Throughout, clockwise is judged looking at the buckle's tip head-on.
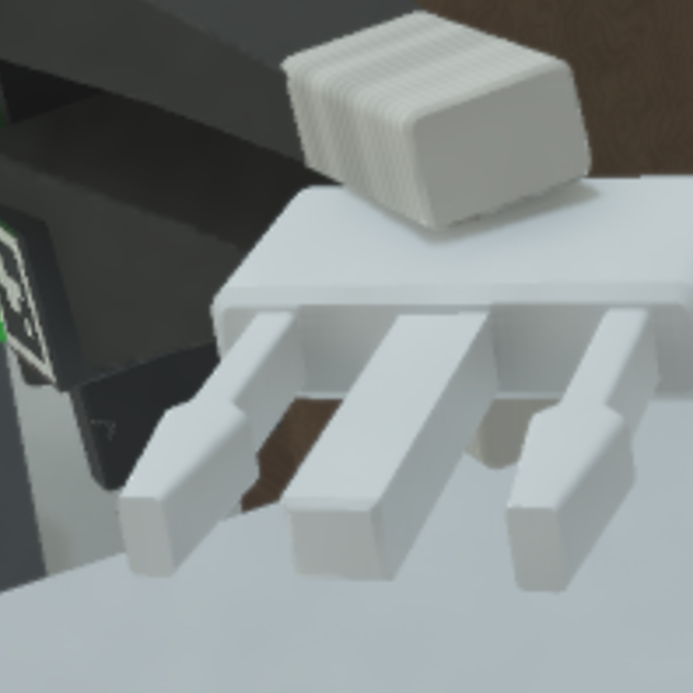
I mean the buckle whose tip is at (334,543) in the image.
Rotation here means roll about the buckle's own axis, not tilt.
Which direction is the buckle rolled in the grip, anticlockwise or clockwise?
Clockwise
